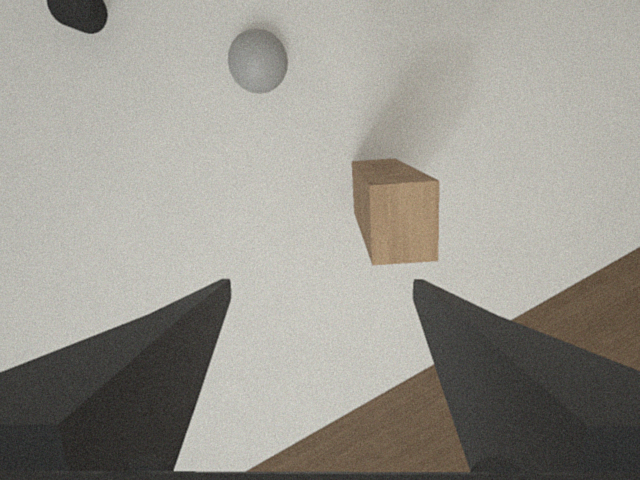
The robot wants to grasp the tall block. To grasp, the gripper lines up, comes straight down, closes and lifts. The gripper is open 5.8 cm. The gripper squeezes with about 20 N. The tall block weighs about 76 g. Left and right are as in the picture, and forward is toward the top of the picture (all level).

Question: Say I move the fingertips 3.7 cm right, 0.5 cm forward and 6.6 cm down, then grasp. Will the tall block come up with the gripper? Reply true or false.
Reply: true

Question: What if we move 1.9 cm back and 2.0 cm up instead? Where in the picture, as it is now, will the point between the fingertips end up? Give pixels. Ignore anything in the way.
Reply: (321, 379)

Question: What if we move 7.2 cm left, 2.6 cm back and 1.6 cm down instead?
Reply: (130, 335)

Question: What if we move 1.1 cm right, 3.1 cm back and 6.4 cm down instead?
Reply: (344, 294)

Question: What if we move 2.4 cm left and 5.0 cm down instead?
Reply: (268, 242)

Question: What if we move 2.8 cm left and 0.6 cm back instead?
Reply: (236, 304)

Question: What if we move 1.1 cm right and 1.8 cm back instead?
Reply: (353, 339)

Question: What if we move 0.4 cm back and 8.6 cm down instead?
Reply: (321, 229)

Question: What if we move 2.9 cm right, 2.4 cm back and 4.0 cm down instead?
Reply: (387, 301)
